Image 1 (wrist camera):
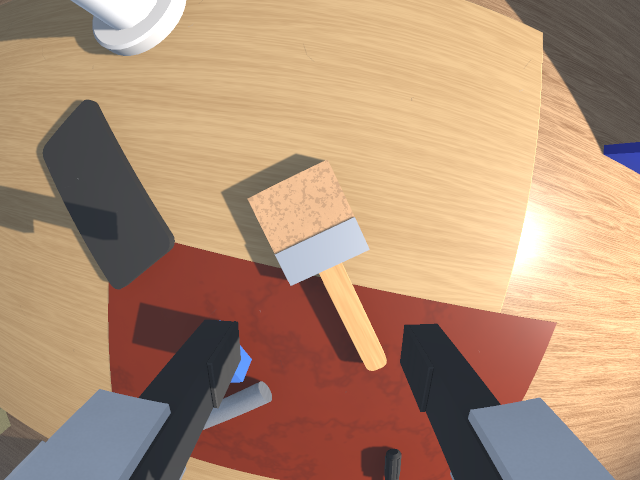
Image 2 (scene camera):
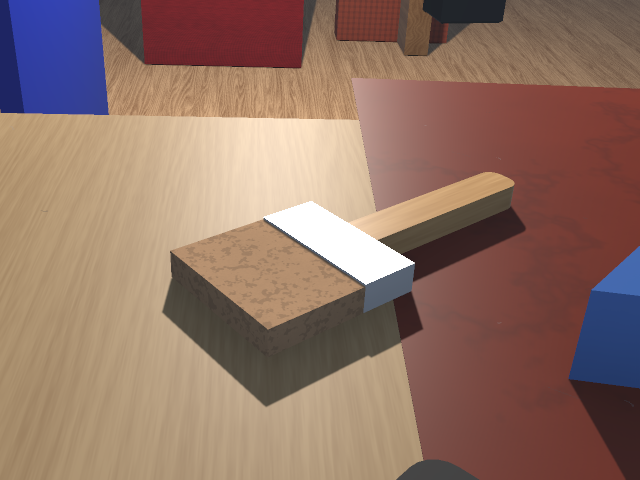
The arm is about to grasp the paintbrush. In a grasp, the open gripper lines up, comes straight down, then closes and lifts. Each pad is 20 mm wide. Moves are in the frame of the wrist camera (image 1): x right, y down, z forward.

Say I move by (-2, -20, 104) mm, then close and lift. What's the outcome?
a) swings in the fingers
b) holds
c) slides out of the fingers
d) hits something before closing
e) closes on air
b

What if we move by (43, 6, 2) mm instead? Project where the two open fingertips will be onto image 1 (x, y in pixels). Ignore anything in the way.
(335, 355) and (483, 348)

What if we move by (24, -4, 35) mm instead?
(297, 315) and (428, 315)
